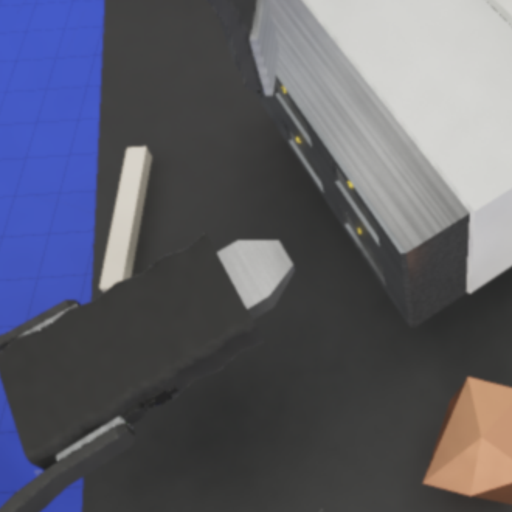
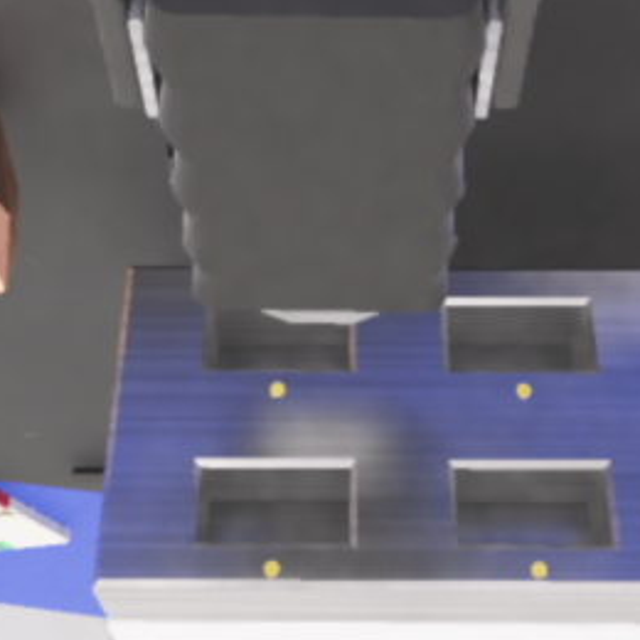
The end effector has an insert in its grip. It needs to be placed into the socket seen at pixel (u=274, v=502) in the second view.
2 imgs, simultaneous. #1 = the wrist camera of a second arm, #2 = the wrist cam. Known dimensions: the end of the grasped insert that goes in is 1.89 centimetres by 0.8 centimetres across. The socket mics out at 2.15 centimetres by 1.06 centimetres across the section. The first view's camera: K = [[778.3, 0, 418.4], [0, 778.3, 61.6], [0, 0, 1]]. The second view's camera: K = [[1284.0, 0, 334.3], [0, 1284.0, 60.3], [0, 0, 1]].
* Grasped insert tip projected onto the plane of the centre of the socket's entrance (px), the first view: (349, 218)
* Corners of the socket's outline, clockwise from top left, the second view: (200, 464), (350, 465), (350, 542), (194, 541)
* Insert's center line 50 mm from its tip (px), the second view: (317, 103)

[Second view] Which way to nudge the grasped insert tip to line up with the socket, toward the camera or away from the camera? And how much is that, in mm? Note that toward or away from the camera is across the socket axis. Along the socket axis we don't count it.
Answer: Toward, 19 mm

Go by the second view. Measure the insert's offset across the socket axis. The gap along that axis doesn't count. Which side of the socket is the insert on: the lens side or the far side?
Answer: the far side
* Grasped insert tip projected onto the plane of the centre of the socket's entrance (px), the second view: (322, 369)
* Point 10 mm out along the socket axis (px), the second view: (271, 479)
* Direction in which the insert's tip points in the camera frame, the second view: [0.00, 0.60, 0.80]
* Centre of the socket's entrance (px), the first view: (354, 201)
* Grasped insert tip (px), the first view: (286, 255)
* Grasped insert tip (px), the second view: (321, 310)
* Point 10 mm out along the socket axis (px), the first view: (320, 221)

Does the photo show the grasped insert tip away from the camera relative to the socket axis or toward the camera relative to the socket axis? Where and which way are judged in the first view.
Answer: Away

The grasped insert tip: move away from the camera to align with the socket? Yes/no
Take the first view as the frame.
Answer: No
